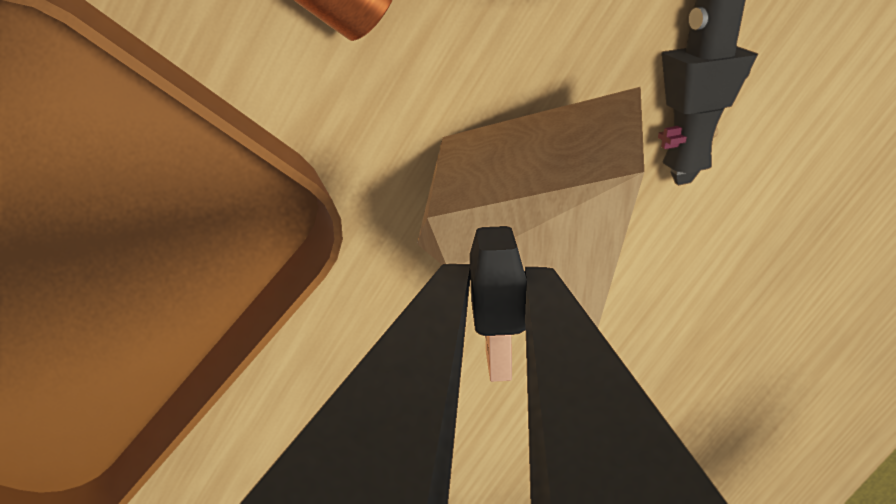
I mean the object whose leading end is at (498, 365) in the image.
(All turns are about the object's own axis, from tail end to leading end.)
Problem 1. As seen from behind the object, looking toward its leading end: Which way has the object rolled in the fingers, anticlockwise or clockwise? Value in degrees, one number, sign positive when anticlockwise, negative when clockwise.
+6
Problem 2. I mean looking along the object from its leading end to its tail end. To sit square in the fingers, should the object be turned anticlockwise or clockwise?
Anticlockwise
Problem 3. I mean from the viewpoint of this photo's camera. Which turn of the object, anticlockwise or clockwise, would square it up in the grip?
Clockwise
